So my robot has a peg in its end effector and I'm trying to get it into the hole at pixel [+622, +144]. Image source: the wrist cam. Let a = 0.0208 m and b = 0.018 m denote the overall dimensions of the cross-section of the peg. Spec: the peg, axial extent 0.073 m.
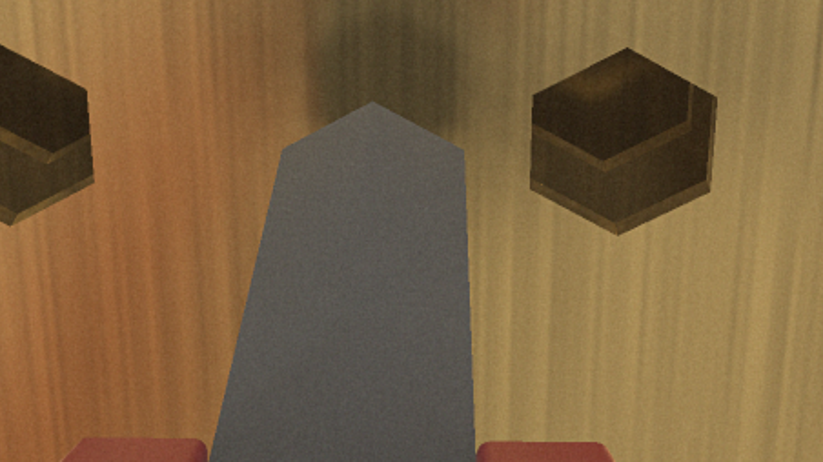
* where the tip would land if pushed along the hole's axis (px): x=380, y=137
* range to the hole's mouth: 15.9 cm
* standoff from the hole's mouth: 12.9 mm
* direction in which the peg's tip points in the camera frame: [0.01, -0.30, 0.95]

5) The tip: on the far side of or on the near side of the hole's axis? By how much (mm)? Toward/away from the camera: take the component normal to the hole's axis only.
2.1 mm to the near side

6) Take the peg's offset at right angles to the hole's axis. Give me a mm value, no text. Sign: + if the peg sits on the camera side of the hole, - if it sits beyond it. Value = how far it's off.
2.1

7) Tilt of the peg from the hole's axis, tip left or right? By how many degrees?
1° left

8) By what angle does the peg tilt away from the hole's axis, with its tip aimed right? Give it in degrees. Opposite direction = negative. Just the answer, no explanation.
-1

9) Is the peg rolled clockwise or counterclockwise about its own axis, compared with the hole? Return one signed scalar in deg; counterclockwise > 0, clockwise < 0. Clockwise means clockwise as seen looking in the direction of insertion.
0
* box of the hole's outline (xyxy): [530, 53, 716, 230]
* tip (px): x=373, y=196

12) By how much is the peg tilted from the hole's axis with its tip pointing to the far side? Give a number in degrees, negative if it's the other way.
2

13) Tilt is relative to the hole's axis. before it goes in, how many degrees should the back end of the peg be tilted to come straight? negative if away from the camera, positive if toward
-2°
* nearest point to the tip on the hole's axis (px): x=635, y=203
